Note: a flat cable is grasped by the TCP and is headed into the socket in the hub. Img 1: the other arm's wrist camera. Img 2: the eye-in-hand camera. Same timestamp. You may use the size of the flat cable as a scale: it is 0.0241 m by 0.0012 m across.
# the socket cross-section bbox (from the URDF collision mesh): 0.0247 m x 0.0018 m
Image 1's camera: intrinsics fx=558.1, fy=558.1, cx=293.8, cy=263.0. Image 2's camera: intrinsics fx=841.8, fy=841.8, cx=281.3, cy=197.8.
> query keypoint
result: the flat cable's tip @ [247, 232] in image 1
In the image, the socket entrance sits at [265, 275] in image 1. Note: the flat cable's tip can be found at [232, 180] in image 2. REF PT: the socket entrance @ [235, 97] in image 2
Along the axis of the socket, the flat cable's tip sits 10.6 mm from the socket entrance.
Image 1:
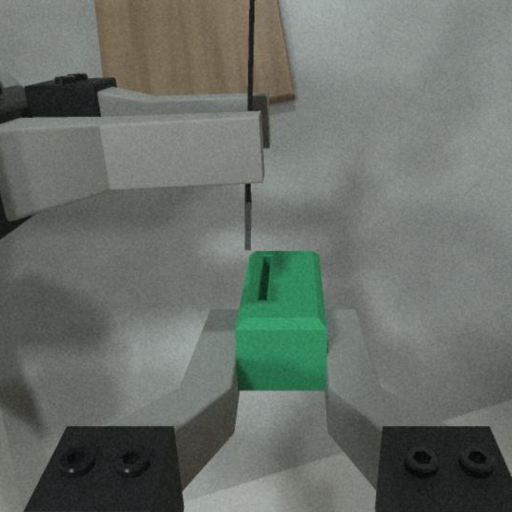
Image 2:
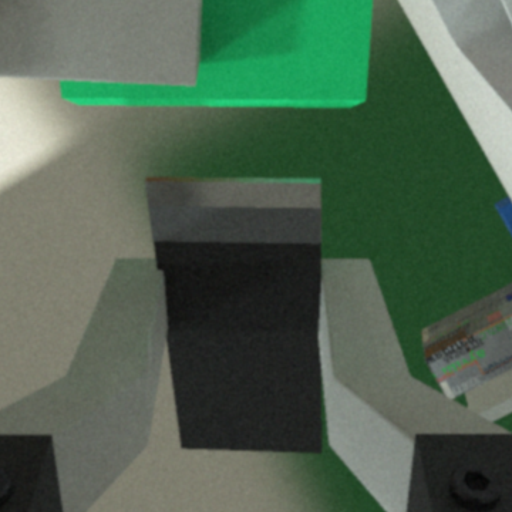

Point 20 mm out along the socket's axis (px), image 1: [263, 191]
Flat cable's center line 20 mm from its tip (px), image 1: [248, 141]
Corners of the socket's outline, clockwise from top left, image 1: [264, 255], [271, 255], [266, 299], [258, 299]
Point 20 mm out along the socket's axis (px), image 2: [236, 224]
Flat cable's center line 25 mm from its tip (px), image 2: [242, 320]
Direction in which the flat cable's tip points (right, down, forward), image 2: [-0.03, -0.84, -0.54]
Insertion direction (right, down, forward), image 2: [0.02, -0.87, -0.49]
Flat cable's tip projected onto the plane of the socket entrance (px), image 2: [231, 108]
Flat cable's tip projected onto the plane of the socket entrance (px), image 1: [248, 276]

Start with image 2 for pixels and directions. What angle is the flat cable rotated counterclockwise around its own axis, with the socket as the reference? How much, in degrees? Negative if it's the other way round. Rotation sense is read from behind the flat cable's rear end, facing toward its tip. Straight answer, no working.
4.9

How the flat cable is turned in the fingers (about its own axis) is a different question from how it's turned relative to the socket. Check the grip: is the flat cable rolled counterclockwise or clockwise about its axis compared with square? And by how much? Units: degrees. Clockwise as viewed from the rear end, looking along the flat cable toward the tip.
4.9° counterclockwise

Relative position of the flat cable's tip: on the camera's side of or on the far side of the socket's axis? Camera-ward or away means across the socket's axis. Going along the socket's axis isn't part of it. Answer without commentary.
Camera's side

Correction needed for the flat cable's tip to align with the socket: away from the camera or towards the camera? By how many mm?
3.7 mm away

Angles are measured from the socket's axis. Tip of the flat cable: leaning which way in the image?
Left

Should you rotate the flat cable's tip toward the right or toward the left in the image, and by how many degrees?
Toward the right, 2.8°

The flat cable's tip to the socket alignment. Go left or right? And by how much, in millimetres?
0.5 mm right

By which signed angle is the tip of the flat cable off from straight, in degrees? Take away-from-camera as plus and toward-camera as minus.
-2.7°

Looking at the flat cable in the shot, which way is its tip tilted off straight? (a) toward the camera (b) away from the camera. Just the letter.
a
